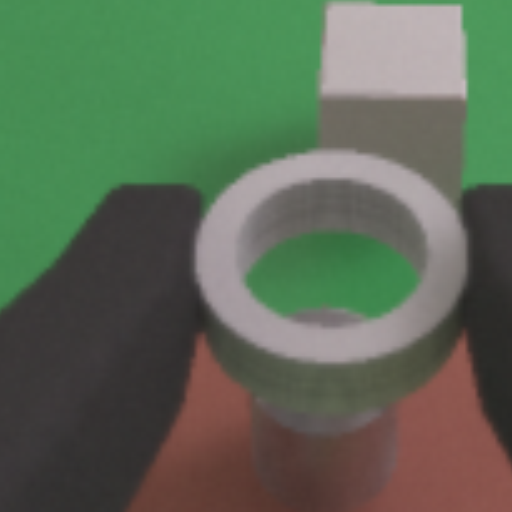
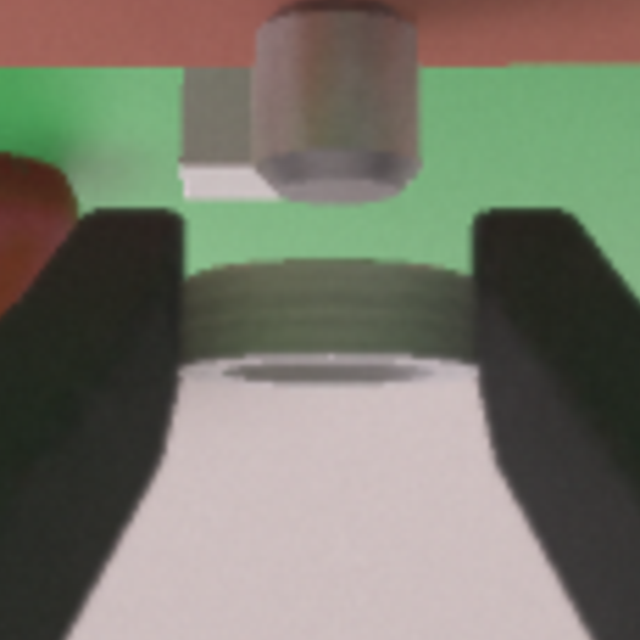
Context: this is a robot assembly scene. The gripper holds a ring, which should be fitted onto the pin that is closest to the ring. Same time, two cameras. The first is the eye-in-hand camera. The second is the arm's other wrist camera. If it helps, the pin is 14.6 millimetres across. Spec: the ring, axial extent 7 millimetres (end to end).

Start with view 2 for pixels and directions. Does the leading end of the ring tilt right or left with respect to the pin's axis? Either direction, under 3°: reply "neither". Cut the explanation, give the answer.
neither
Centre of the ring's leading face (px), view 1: [331, 302]
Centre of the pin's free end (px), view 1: [324, 354]
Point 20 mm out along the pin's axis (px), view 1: [322, 201]
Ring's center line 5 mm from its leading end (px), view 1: [331, 264]
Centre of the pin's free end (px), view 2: [337, 192]
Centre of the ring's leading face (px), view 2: [328, 283]
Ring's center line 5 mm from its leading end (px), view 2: [328, 347]
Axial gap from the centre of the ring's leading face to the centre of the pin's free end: 7.4 mm
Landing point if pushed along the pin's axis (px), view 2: [328, 191]
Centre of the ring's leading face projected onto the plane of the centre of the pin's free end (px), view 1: [332, 356]
